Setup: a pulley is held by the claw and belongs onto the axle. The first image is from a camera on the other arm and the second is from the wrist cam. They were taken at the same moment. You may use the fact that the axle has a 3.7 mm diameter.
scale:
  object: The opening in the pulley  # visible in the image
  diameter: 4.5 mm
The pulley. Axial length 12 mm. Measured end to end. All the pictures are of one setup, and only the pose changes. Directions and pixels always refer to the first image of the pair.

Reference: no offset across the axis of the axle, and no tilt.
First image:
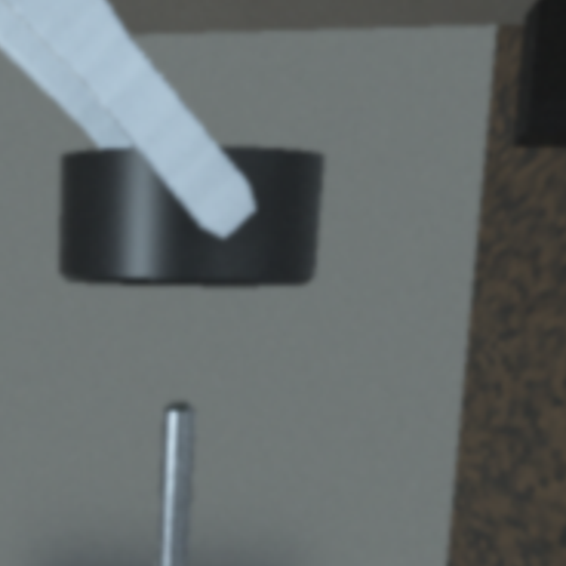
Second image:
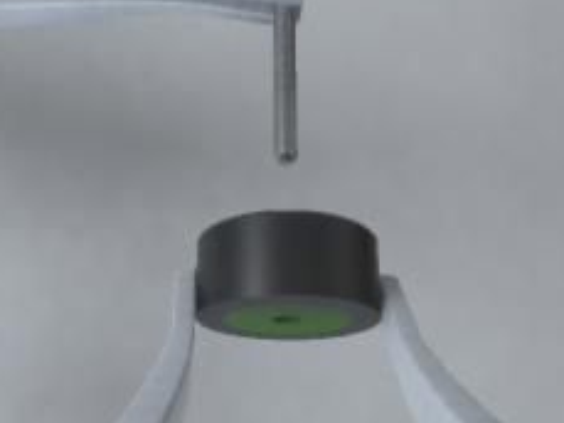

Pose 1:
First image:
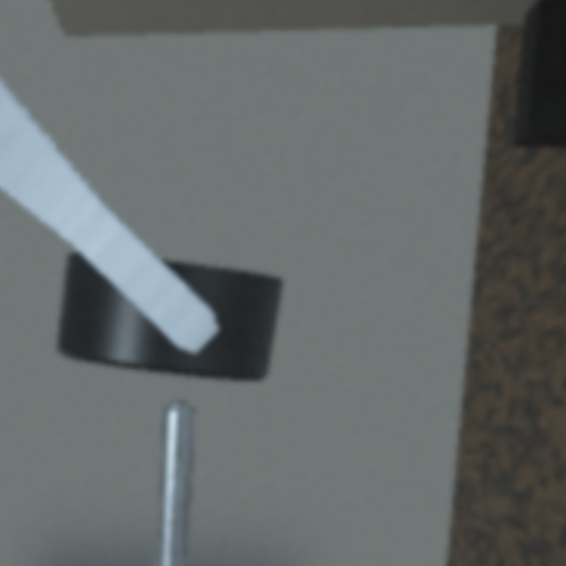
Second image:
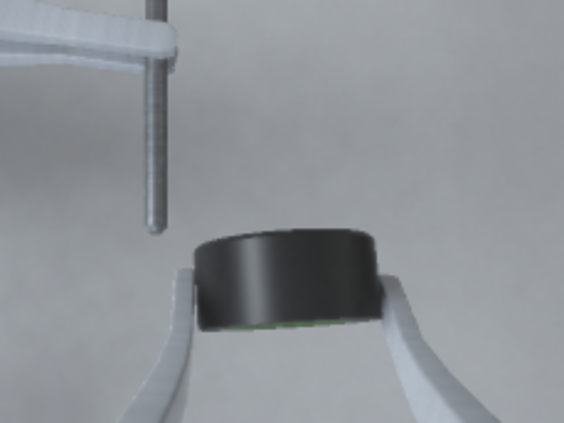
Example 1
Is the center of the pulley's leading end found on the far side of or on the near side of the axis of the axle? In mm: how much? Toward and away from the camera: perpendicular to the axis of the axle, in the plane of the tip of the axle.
Far side, 19.0 mm

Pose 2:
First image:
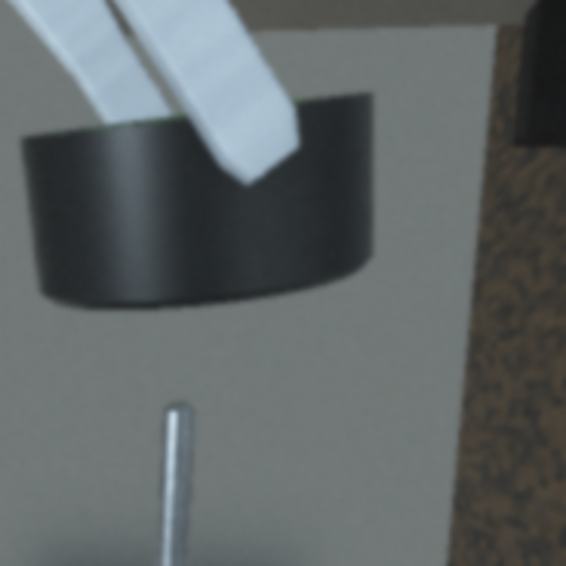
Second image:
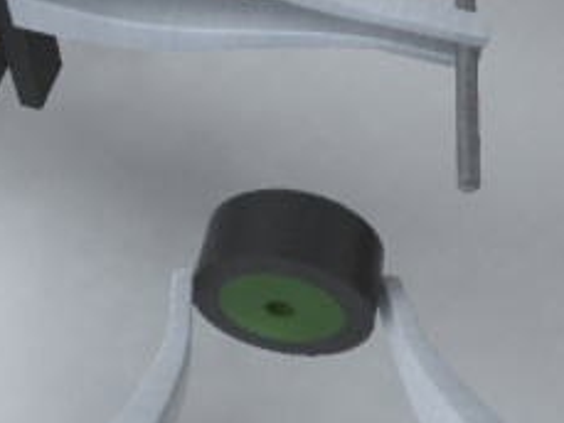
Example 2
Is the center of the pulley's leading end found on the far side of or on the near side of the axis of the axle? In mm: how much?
Near side, 27.0 mm

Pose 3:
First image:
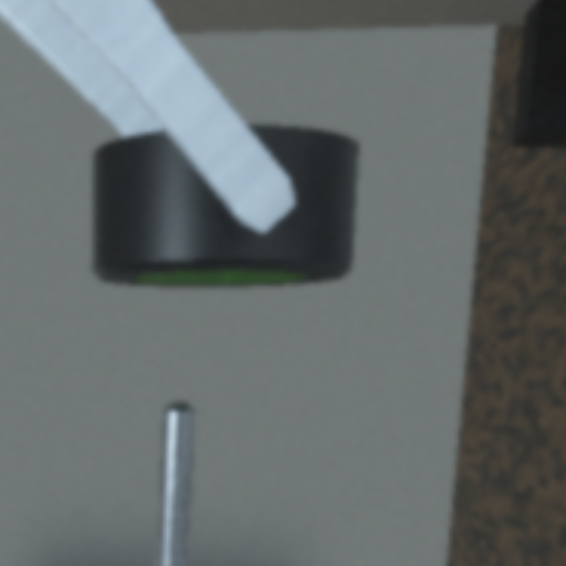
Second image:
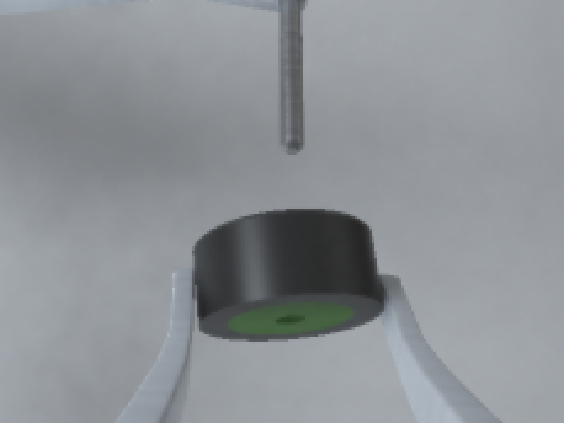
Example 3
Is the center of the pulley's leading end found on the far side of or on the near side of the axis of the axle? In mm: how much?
Near side, 1.0 mm

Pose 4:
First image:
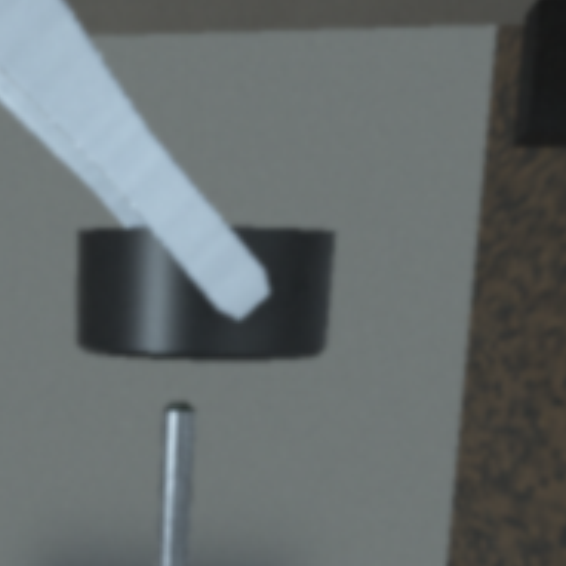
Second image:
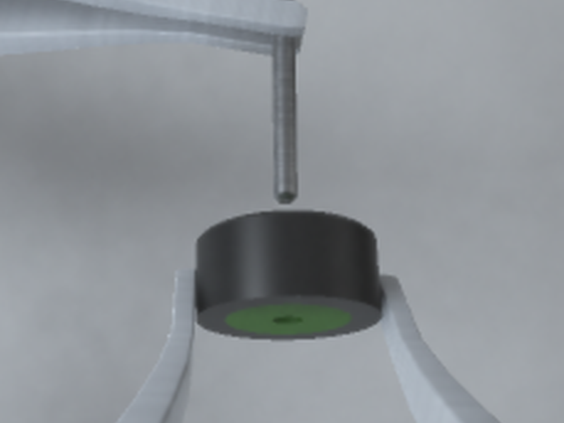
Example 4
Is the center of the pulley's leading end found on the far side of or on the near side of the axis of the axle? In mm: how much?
Far side, 0.3 mm
